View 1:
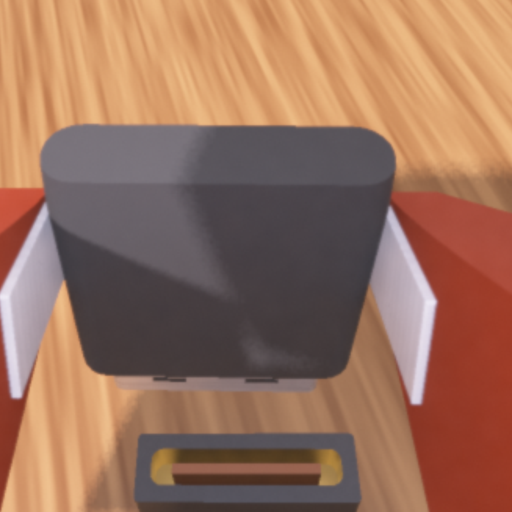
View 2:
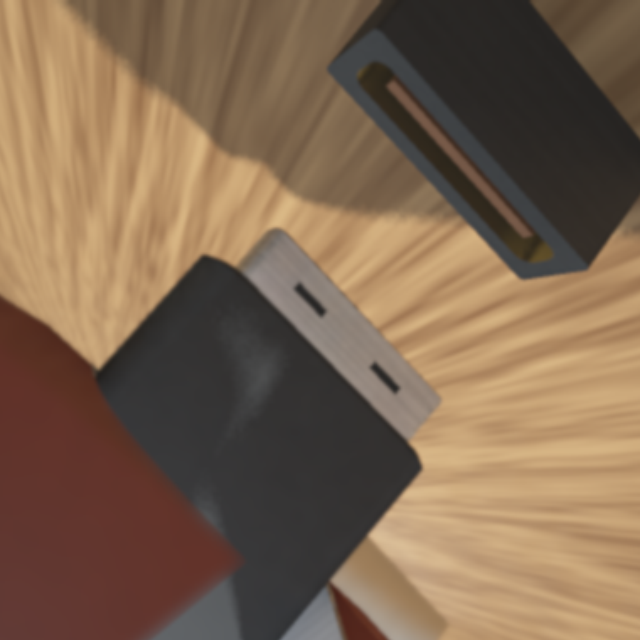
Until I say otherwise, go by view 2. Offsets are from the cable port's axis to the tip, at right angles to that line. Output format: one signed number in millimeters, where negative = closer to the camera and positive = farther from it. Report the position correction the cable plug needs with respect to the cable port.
-8
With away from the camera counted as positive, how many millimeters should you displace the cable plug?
-8 mm
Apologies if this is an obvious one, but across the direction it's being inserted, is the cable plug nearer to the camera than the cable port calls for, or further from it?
further
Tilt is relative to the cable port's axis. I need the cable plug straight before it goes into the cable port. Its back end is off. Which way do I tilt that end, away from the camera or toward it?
Toward the camera.
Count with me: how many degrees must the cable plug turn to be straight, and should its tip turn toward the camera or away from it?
3 degrees, away from the camera.
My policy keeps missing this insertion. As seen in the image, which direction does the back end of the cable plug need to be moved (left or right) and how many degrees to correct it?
Right, 4 degrees
